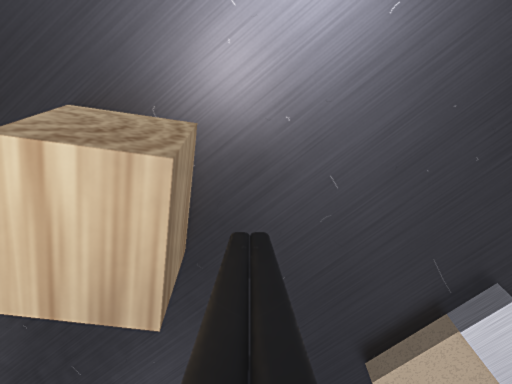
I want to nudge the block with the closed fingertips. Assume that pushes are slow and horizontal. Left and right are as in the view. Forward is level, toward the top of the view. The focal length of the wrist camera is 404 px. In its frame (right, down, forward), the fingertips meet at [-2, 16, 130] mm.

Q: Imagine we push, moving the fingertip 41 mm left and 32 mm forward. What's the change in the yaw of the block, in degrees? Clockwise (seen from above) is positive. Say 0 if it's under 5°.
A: -37

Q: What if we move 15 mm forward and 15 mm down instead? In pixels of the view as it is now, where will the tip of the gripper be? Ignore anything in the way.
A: [249, 181]

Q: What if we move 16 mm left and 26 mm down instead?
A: [208, 209]

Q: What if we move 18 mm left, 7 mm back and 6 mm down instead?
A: [198, 251]
